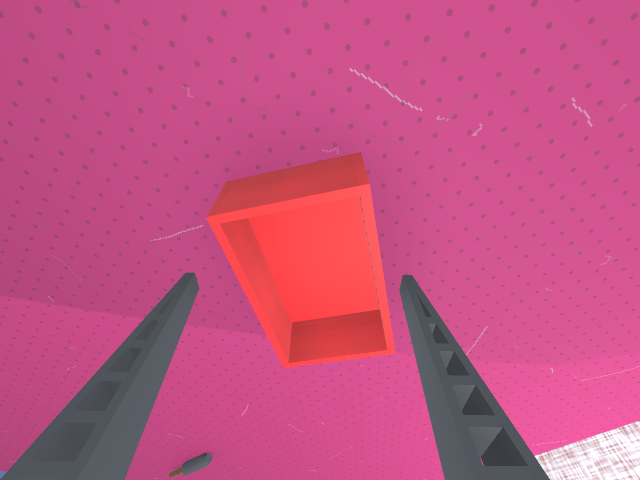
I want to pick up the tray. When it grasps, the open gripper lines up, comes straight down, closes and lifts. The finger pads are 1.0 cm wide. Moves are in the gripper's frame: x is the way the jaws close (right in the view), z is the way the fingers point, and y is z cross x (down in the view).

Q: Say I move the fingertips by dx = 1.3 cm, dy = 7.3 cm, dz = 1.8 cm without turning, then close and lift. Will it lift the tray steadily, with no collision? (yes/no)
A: no

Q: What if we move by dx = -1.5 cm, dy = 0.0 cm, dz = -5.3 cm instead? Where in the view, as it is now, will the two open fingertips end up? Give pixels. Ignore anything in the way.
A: (103, 385) and (387, 388)

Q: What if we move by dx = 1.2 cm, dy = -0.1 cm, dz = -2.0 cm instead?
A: (208, 310) and (438, 312)

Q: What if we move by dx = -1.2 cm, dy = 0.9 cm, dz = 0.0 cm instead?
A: (177, 294) and (373, 296)

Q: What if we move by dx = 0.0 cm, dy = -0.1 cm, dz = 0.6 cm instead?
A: (200, 271) and (398, 273)

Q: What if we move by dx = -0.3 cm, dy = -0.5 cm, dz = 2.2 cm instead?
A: (202, 245) and (388, 246)
